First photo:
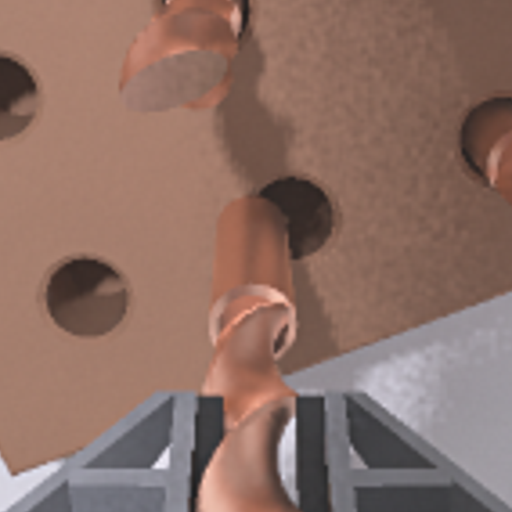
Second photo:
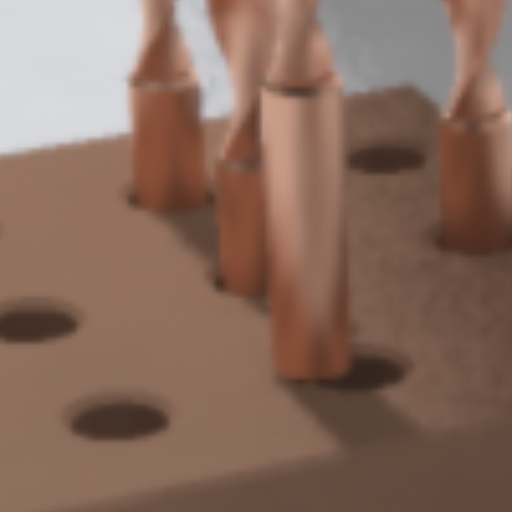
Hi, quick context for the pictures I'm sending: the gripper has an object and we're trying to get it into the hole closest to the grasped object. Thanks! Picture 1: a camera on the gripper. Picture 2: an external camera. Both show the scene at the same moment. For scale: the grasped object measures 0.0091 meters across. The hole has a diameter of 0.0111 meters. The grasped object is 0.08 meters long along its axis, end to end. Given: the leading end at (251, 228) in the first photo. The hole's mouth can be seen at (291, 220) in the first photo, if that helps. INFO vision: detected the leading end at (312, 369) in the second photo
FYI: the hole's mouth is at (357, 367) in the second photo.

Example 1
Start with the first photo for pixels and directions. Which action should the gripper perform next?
Move the object 5.2 mm right and 0.9 mm up in the image. Then guide it straight in.

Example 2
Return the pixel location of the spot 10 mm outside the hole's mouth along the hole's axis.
(293, 241)

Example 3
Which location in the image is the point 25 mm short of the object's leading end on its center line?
(252, 293)

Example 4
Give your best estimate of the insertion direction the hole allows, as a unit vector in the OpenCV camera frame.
[0.00, -0.33, 0.94]

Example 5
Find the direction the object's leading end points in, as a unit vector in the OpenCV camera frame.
[-0.01, -0.36, 0.93]

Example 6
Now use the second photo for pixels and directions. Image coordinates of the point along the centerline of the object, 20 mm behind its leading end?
(306, 208)

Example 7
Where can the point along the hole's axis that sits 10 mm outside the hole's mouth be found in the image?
(353, 286)

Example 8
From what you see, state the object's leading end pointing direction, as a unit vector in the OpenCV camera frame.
[-0.03, 0.81, 0.58]

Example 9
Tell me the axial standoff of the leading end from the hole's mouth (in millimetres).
0.3

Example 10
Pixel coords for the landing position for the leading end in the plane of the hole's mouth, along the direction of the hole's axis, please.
(312, 371)

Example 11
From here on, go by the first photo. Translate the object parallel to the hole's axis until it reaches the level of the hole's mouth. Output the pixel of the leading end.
(251, 227)

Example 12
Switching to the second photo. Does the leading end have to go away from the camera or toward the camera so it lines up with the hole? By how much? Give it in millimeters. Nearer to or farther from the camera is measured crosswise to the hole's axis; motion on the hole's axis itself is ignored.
0.9 mm away

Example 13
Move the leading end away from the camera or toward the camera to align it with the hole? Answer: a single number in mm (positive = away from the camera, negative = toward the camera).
0.9
